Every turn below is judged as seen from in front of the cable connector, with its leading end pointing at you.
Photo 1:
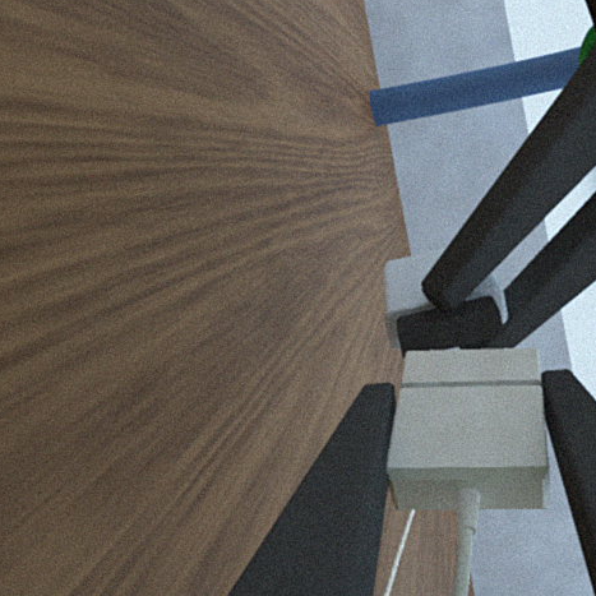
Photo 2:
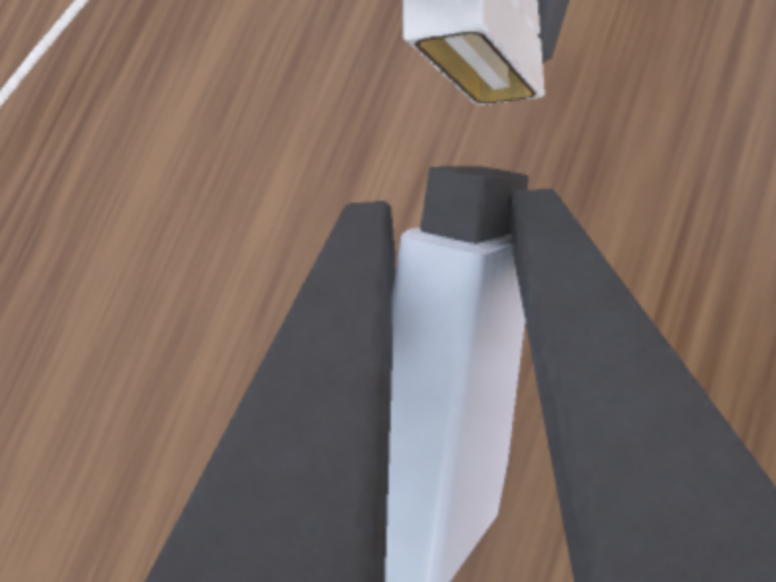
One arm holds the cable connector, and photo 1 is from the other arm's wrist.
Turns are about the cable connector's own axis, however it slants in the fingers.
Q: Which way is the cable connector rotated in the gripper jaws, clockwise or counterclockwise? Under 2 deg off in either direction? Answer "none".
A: Clockwise
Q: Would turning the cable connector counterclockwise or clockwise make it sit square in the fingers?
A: Counterclockwise
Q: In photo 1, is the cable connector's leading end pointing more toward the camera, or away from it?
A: Toward
